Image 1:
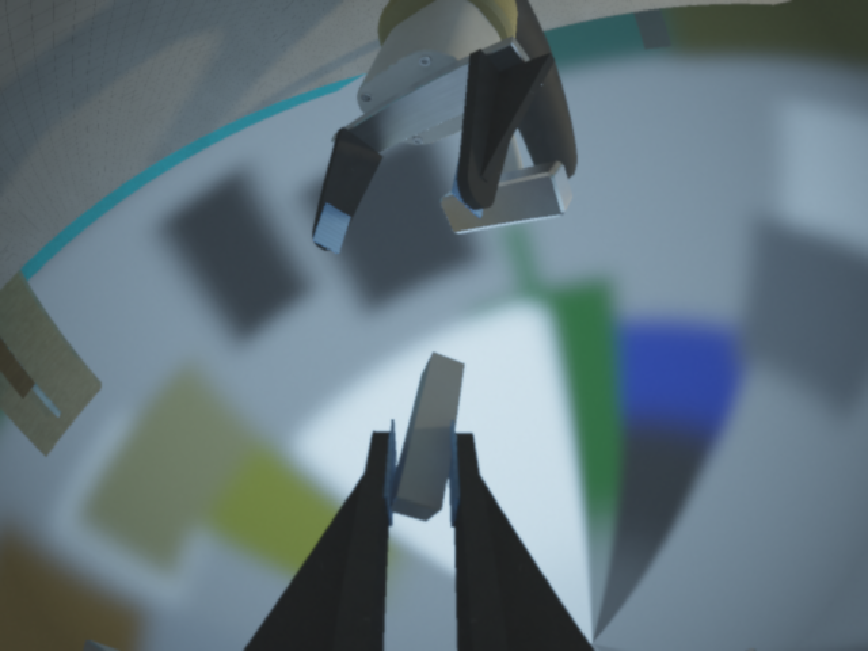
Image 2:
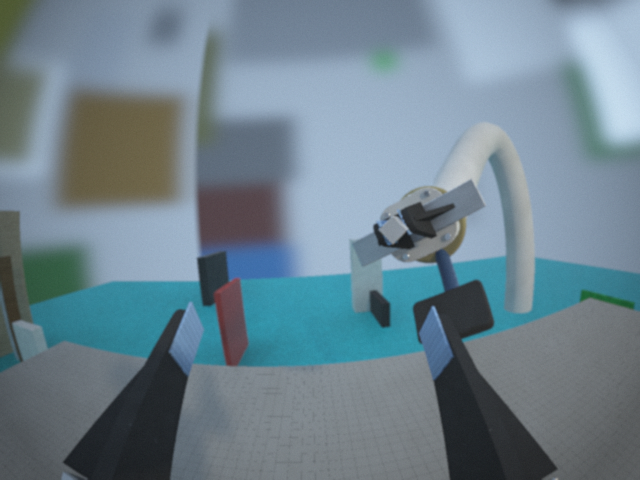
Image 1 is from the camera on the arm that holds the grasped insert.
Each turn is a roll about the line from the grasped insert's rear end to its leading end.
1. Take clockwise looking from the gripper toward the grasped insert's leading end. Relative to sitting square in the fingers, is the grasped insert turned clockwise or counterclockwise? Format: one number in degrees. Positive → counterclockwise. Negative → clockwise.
-18
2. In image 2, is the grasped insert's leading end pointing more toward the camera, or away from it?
toward
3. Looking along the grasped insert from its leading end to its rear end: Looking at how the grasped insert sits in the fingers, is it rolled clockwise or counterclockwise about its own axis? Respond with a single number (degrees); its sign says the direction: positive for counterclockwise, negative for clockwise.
18
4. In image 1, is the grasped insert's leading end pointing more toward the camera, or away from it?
away
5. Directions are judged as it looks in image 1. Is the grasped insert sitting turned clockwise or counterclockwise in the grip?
clockwise
